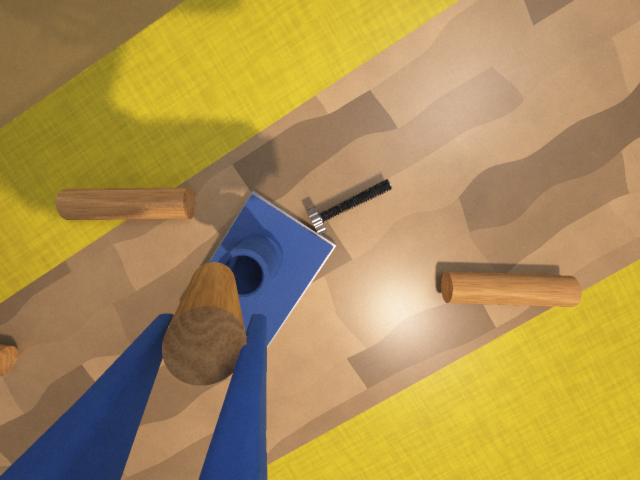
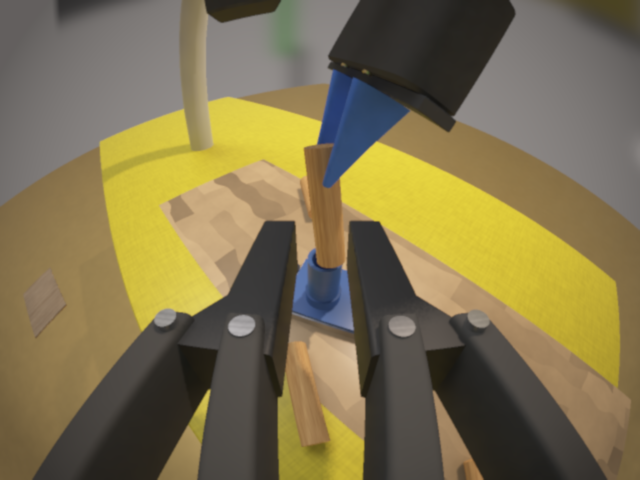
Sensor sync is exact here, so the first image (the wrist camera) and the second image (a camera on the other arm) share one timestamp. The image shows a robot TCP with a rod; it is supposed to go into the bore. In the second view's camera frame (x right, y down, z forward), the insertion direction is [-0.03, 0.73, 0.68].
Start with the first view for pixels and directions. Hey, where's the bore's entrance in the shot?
(242, 275)
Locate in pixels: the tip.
(213, 283)
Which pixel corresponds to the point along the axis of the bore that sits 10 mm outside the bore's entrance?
(237, 280)
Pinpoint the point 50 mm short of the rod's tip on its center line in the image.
(209, 312)
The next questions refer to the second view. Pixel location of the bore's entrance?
(325, 258)
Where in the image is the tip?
(331, 259)
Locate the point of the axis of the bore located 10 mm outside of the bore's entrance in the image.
(325, 249)
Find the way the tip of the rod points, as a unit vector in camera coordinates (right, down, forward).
[0.10, 0.88, 0.46]
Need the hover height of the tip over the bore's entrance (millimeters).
10 mm
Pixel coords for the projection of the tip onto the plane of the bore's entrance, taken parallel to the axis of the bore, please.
(330, 269)
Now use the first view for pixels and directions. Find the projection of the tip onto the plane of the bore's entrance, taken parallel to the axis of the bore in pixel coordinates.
(219, 277)
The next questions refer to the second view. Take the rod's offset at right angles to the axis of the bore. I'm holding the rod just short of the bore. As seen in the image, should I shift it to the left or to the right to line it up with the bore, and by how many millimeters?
To the left, 4 mm
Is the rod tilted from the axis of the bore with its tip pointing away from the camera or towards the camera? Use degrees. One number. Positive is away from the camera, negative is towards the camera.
-14
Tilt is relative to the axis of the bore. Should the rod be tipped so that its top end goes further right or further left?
right
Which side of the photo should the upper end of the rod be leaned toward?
The right.
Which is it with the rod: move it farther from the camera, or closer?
Move it farther from the camera, 10 mm.
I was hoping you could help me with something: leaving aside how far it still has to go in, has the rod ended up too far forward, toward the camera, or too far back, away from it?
forward
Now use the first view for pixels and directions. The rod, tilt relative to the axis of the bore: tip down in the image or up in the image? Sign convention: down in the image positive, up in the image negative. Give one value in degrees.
4
